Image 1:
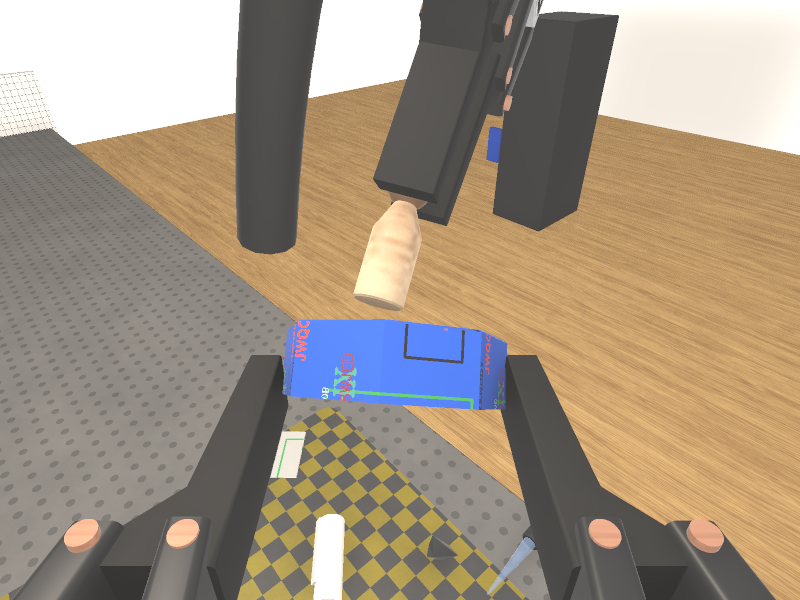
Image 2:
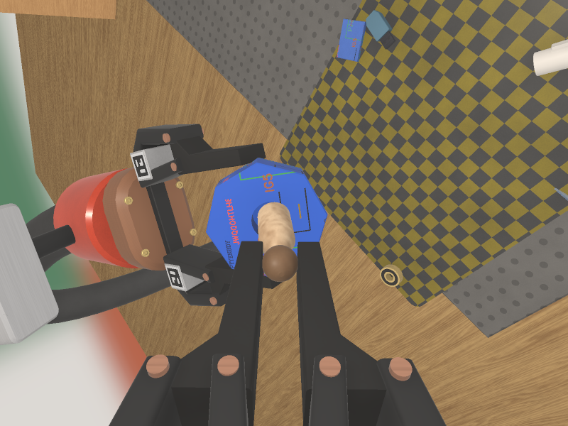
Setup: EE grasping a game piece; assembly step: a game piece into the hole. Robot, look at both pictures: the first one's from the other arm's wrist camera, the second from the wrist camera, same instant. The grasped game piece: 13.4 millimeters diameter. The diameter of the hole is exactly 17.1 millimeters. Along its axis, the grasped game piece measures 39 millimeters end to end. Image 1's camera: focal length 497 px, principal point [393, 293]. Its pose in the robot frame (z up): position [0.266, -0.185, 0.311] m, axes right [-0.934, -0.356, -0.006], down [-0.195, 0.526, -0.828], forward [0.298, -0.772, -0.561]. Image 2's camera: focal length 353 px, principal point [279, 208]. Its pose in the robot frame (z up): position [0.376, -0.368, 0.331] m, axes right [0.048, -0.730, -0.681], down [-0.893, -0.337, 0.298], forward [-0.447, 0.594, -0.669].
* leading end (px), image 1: [377, 303]
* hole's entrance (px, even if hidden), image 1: [391, 335]
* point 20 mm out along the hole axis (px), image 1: [397, 258]
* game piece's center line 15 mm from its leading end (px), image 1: [392, 249]
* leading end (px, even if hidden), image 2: [273, 216]
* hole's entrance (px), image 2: [271, 220]
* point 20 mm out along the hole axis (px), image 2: [271, 236]
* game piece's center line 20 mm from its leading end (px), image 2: [277, 242]
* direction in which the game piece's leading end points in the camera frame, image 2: [-0.08, -0.45, 0.89]
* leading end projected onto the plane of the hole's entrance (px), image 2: [273, 210]
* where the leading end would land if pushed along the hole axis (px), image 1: [375, 335]

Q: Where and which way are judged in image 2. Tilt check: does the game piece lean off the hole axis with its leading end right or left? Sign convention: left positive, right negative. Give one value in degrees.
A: 3

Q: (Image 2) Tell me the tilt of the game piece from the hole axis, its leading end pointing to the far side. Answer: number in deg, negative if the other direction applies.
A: -11

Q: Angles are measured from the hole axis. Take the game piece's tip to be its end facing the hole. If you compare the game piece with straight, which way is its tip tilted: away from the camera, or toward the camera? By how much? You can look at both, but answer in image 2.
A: Toward the camera, 11 degrees

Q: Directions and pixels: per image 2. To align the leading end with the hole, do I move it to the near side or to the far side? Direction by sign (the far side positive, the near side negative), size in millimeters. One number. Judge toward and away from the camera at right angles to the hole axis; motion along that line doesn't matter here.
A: 4.5

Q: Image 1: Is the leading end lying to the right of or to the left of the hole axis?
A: left

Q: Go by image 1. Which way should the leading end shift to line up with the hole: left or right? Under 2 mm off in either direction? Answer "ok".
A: right
